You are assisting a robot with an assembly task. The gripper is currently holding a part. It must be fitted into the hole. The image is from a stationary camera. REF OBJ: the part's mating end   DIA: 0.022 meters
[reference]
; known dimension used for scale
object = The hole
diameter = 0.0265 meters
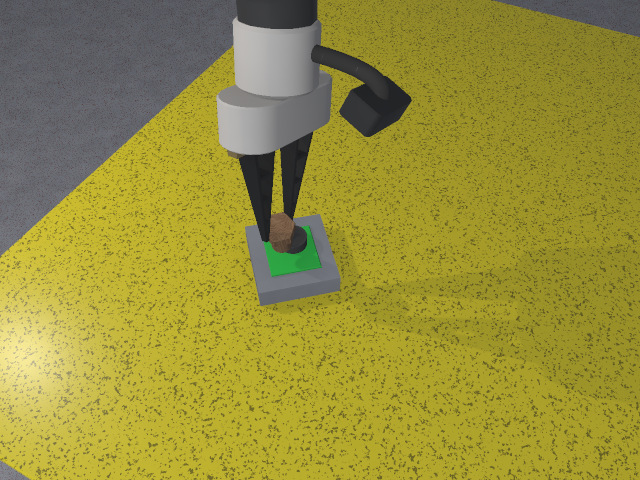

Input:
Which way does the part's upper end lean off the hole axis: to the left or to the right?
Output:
left
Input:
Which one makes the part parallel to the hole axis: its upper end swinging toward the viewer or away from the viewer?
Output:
away
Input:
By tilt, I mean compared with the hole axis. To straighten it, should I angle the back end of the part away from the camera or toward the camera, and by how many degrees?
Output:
Away from the camera, 17 degrees
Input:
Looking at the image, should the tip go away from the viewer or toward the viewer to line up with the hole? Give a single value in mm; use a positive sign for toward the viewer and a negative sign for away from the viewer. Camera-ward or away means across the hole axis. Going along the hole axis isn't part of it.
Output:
-18.4
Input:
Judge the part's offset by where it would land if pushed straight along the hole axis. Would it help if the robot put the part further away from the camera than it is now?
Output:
Yes
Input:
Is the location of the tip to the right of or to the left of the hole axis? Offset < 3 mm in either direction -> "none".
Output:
left
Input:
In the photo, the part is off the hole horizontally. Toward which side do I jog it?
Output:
The right side
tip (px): (281, 243)
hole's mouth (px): (292, 235)
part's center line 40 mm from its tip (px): (279, 228)
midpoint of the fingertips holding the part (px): (277, 232)
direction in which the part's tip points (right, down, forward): [0.01, 0.37, 0.93]
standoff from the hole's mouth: 10.8 mm
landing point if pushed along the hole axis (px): (282, 249)
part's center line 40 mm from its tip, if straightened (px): (280, 218)
